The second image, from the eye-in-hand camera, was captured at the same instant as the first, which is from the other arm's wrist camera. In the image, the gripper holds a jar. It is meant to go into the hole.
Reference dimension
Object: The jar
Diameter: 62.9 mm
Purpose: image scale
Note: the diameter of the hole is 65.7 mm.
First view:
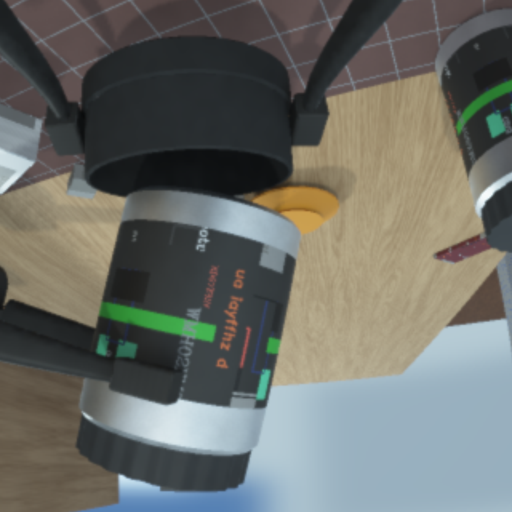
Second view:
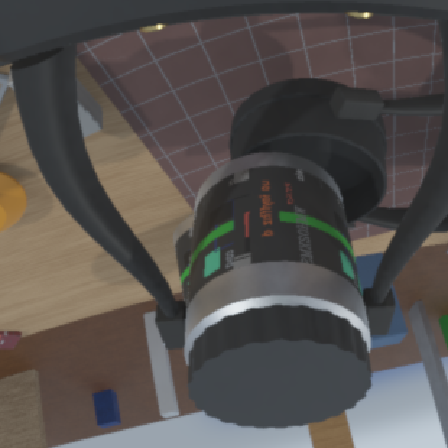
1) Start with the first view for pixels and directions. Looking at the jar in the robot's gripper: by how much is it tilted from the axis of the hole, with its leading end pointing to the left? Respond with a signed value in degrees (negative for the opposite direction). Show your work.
Leading end at x=214, y=213
50 mm back along its center line: x=184, y=353
If it were straight, that would be at x=220, y=356
The difference has a component of 36.1 px to the left
At about 2.9 px/mm, that's 36.1 / 2.9 = 12.4 mm
Its tail end leans asin(12.4 / 50) = 14° that way, so its leading end points to the right
So: -14

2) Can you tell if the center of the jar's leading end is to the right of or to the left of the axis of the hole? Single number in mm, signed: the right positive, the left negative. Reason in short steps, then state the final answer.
Leading end at x=214, y=213, hole at x=189, y=179
Gap along the axis ≈ 9.2 mm
Pushed straight in, it lands at x=213, y=188
Its miss has a component of 23.2 px to the right
Scale that way ≈ 2.91 px/mm
Offset = 23.2 / 2.91 = 8.0 mm
So: 8.0

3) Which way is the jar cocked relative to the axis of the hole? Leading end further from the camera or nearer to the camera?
Further

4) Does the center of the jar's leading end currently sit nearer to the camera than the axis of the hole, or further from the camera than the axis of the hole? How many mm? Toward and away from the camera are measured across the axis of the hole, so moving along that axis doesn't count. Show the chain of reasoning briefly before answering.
The first view: leading end at x=214, y=213, hole at x=189, y=179
The second view: leading end at x=268, y=209, hole at x=307, y=187
Let g be the gap along the axis, d the offset away from the first view's camera, and s the offset to the right in the first view
s ≈ 8.0 mm
In the first view it looks 12.6 mm out along the axis: 0.97 g + 0.25 d - 0.01 s = 12.6
In the second view it looks -16.6 mm across the axis (right is positive): -0.97 d - 0.26 s = -16.6
Solving: g = 9.2 mm, d = 15.0 mm
So: 15.0 mm further

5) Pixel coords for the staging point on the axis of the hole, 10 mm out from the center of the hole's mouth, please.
x=190, y=208

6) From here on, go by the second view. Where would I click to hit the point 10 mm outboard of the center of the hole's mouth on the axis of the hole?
x=307, y=205

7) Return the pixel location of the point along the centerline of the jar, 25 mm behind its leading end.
x=271, y=249

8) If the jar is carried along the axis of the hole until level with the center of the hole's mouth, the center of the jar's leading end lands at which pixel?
x=269, y=192
